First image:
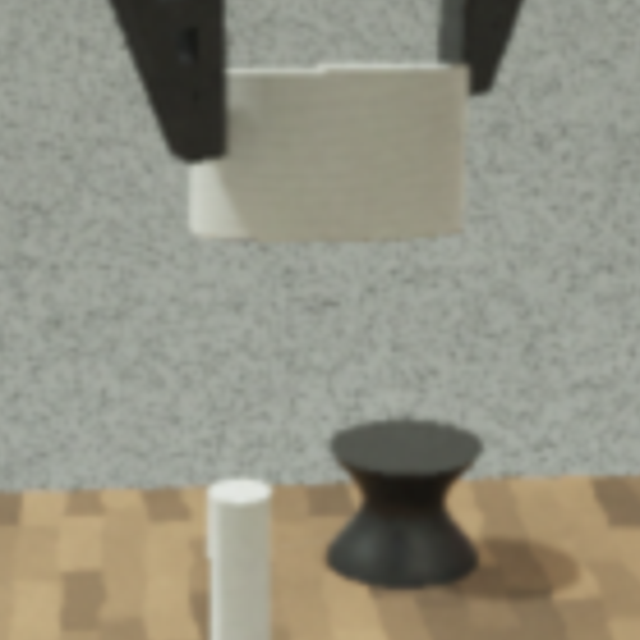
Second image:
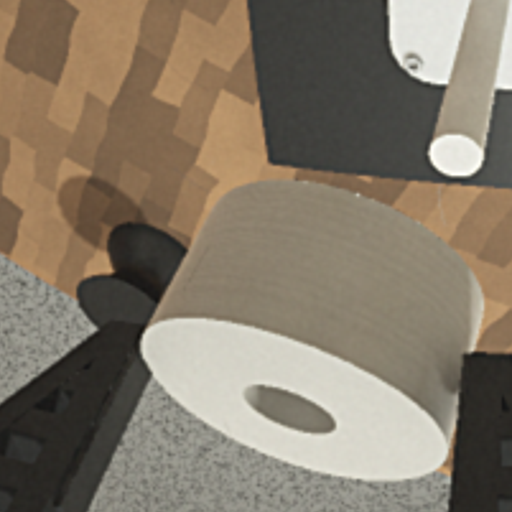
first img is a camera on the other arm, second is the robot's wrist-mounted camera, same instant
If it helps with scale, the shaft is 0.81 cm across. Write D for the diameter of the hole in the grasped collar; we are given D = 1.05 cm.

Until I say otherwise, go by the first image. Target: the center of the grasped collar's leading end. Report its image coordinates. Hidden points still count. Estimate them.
[327, 231]

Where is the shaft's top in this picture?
[239, 490]

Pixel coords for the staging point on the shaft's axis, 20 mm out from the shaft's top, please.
[238, 344]

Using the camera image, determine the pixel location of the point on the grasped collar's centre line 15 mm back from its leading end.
[328, 103]

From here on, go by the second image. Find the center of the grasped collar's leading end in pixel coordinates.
[342, 275]

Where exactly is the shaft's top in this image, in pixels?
[455, 155]

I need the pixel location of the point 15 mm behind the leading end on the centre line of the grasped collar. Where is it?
[300, 380]

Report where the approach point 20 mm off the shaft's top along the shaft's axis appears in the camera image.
[436, 244]

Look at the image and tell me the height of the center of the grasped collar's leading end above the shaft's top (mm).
35 mm

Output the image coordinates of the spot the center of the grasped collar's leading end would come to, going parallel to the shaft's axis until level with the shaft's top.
[397, 111]

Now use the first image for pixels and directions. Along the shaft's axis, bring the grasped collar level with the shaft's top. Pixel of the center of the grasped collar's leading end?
[323, 495]

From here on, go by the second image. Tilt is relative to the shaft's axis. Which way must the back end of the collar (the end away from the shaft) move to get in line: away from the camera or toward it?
Toward it

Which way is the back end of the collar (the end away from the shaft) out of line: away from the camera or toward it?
Away from the camera

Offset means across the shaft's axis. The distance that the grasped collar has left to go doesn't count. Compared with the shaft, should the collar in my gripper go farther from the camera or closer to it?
It should go farther from the camera.
